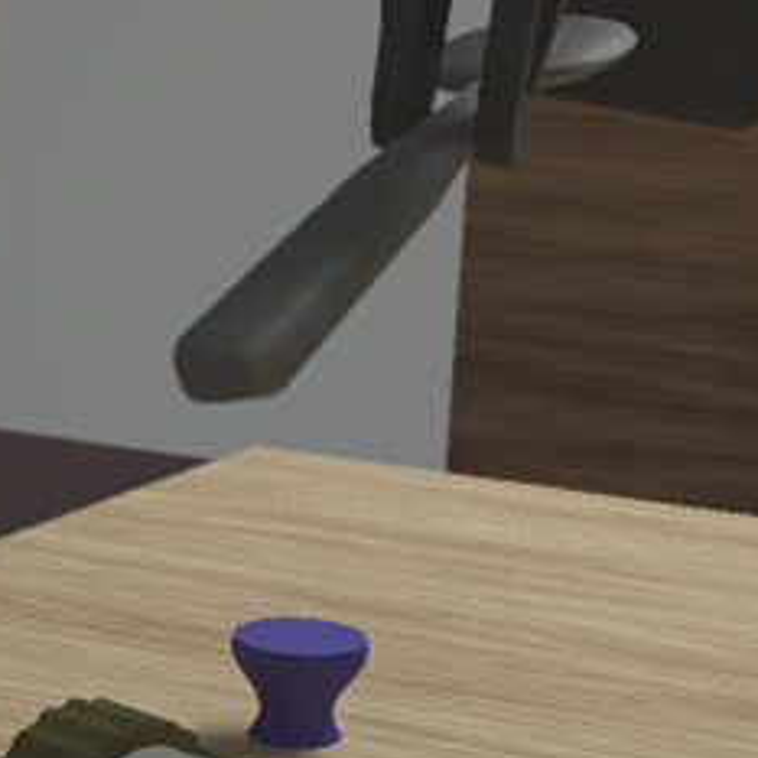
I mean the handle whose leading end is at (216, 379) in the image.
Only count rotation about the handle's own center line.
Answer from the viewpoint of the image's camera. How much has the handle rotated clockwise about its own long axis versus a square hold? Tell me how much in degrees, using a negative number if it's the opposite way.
-13
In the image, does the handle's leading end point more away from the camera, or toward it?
Toward
